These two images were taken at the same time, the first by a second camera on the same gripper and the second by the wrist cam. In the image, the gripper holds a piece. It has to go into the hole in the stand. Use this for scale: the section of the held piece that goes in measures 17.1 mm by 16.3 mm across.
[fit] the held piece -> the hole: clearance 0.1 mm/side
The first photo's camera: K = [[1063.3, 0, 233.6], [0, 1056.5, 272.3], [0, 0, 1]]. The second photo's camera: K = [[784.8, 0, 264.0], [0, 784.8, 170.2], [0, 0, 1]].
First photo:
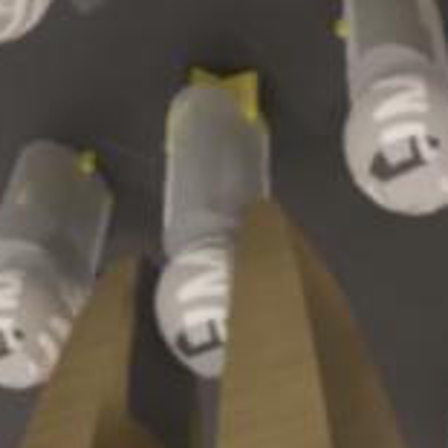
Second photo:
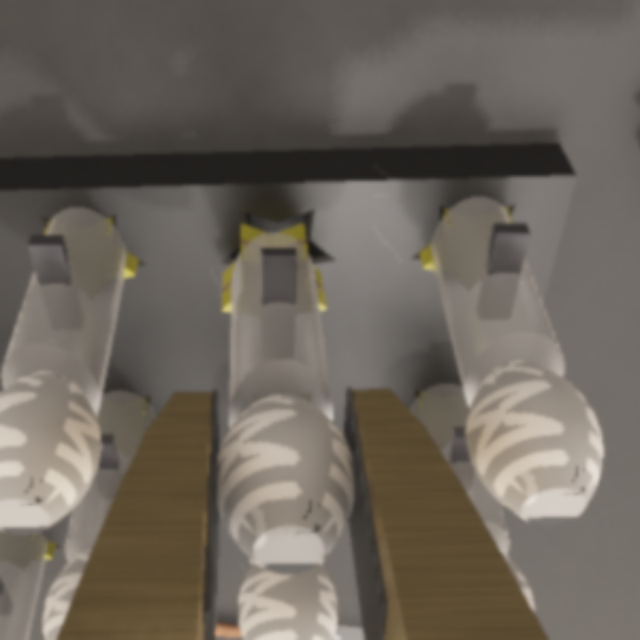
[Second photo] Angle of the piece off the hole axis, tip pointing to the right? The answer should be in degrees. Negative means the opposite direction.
-1.4

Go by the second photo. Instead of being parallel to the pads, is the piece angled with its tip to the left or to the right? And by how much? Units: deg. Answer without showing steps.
0.0 degrees

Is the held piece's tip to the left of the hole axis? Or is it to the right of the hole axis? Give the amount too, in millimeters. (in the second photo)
1.1 mm left

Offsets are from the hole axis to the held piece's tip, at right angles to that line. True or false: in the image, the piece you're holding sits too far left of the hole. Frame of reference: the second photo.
True

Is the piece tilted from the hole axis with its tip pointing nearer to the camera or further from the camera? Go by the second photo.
Further

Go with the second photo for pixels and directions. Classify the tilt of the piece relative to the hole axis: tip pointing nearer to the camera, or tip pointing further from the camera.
Further
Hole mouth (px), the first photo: (218, 105)
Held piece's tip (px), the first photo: (219, 102)
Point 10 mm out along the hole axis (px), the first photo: (214, 136)
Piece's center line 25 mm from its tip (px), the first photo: (218, 202)
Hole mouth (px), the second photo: (278, 248)
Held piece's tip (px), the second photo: (272, 257)
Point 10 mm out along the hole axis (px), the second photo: (279, 289)
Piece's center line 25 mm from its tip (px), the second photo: (277, 357)
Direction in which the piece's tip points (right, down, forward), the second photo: [-0.02, -0.48, 0.87]
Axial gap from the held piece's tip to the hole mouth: 1.3 mm
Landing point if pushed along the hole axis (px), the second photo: (272, 252)
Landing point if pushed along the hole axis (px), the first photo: (220, 98)

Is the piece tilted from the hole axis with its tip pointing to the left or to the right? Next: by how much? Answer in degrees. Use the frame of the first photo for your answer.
4.0 degrees left
